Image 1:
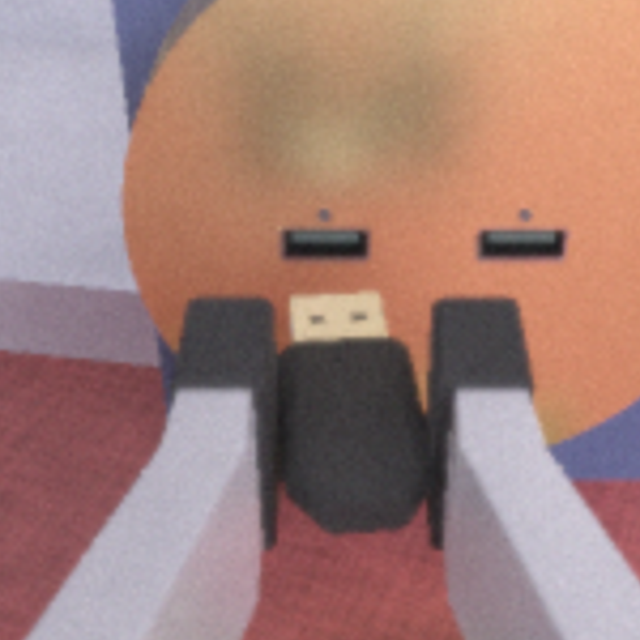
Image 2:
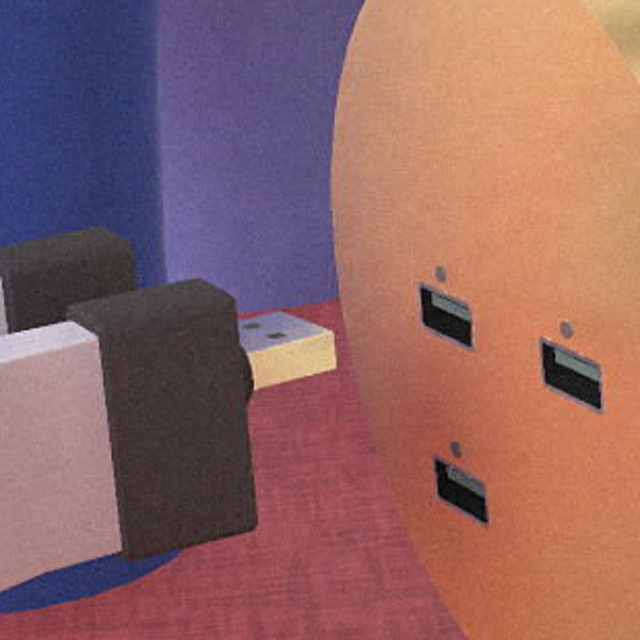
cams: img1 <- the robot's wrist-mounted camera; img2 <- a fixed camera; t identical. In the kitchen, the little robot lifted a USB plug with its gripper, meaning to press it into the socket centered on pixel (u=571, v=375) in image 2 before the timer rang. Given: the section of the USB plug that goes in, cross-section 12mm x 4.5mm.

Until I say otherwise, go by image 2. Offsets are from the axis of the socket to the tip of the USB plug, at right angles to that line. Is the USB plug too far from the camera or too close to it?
Too far from the camera, by 25.3 mm.

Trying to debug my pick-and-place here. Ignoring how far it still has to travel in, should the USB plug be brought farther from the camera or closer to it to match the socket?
Closer

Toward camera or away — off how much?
25.3 mm away from the camera.

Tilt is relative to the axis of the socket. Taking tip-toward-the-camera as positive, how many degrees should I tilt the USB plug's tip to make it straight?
5 degrees

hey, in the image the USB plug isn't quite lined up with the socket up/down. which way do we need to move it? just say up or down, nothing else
down

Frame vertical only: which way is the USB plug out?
Toward the top
